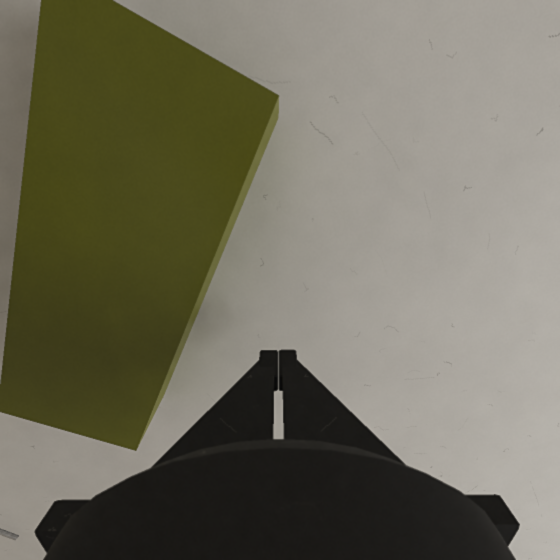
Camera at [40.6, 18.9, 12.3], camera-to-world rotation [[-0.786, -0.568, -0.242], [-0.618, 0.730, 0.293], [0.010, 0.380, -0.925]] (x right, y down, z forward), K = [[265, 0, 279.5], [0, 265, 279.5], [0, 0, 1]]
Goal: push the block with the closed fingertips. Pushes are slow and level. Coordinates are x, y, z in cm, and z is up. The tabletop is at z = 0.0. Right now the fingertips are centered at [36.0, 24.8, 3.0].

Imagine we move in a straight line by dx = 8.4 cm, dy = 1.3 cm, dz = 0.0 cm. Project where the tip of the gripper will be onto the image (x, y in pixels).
[78, 267]

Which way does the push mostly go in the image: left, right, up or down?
left

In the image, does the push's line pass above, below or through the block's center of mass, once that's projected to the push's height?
Through it

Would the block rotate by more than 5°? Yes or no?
No

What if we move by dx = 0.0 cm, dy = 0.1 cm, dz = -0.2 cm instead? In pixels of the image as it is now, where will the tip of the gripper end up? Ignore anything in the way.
[276, 355]

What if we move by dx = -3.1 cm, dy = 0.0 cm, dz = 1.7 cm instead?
[339, 423]

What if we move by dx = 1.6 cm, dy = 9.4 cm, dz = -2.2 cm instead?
[160, 420]

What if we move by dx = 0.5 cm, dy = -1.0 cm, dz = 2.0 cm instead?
[284, 366]

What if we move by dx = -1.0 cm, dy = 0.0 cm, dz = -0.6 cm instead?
[294, 359]

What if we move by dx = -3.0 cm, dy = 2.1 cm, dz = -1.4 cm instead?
[298, 392]
